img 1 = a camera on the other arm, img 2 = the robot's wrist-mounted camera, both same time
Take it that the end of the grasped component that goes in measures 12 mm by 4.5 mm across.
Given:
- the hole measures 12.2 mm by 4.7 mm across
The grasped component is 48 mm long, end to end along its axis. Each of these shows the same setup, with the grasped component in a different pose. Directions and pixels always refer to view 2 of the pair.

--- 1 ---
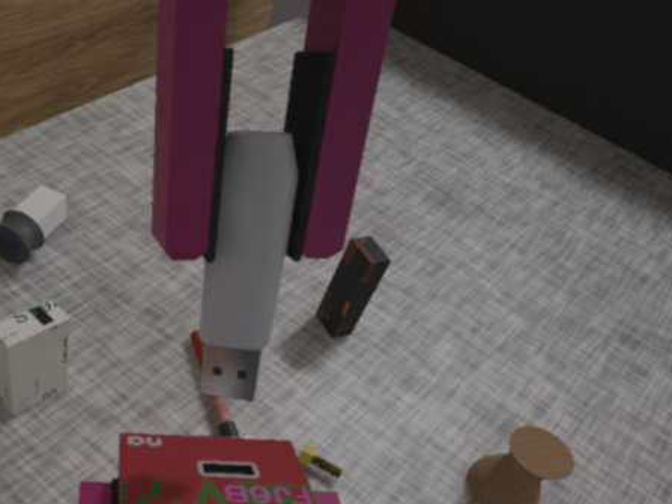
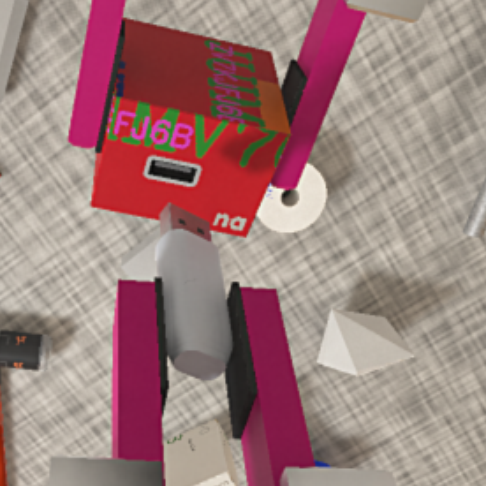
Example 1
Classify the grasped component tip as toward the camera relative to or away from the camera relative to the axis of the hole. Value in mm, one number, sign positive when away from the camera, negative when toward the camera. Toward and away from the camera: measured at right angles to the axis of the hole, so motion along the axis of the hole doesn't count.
1.0
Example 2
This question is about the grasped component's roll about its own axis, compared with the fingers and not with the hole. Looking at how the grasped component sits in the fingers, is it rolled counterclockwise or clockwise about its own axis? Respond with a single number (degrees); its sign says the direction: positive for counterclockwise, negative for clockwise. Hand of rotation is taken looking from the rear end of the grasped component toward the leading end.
-25
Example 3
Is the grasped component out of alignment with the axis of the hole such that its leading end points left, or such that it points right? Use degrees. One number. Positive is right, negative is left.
-2
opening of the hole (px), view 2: (172, 171)
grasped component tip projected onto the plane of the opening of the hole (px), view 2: (182, 174)
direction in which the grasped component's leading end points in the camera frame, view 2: [0.00, -0.74, 0.68]

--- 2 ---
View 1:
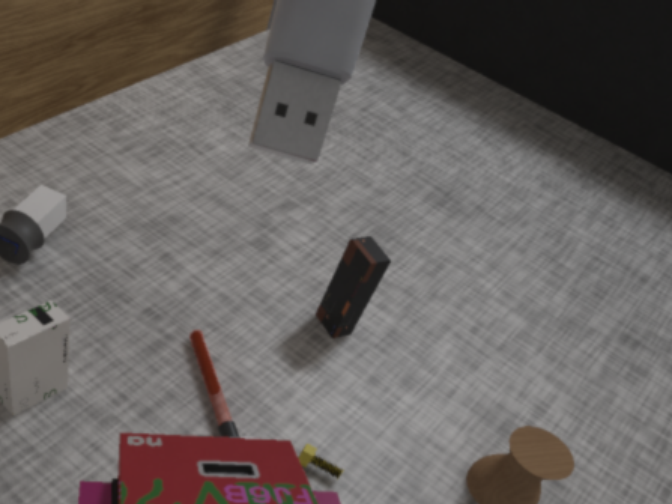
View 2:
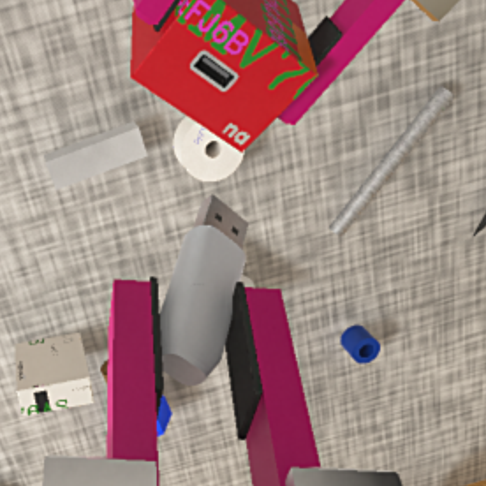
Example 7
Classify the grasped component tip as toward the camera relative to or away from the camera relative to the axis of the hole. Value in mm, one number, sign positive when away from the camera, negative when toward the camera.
1.0
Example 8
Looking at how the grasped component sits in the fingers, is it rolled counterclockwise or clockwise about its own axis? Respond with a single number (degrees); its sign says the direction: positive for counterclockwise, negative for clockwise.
-31
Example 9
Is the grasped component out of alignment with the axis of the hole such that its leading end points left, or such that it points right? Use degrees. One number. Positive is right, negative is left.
14
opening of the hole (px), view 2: (214, 71)
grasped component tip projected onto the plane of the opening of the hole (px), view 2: (210, 75)
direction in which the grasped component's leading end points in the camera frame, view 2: [0.27, -0.77, 0.58]

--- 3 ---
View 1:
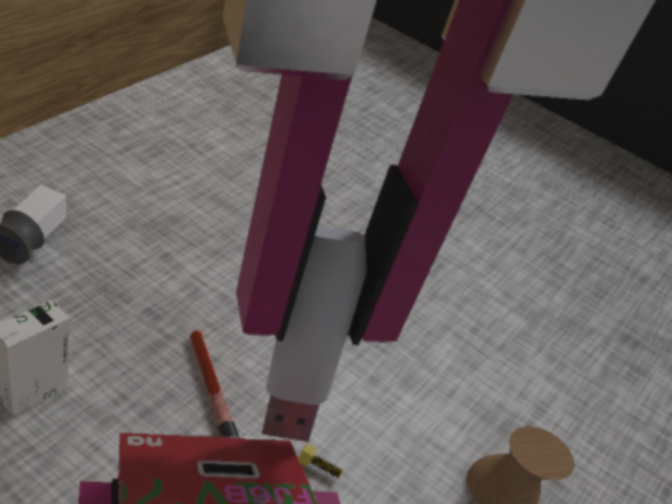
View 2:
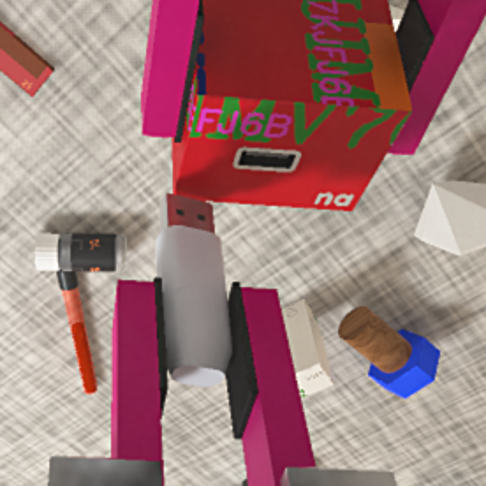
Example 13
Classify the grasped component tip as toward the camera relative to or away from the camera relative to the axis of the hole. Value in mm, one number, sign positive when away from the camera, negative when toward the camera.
9.3
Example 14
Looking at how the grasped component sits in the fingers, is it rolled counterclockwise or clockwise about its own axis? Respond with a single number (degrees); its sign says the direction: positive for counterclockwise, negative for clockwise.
-13
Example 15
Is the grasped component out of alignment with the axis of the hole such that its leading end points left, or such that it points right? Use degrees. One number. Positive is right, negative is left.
-2
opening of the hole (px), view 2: (266, 159)
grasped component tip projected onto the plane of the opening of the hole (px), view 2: (185, 193)
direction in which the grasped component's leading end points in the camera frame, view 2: [0.00, -0.84, 0.54]
